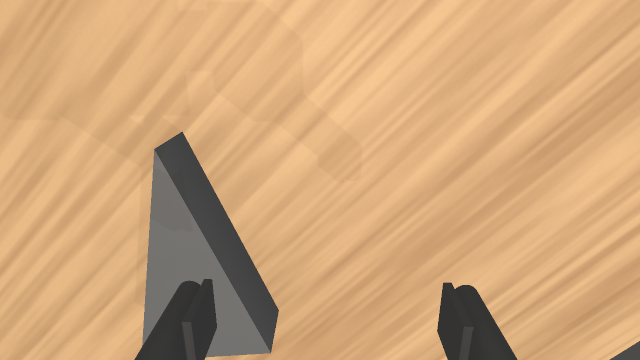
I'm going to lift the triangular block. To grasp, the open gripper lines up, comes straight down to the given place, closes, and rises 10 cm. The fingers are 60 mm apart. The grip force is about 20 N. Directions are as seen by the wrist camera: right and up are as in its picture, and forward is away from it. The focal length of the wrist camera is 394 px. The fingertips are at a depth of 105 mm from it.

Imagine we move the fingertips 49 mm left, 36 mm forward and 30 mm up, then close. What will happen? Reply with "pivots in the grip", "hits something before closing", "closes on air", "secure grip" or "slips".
secure grip

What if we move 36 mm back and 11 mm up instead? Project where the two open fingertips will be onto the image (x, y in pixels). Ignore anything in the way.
(161, 304) and (501, 309)

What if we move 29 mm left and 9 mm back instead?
(89, 314) and (332, 318)

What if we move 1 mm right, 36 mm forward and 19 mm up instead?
(246, 218) and (412, 220)

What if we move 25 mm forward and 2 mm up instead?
(236, 274) and (417, 277)
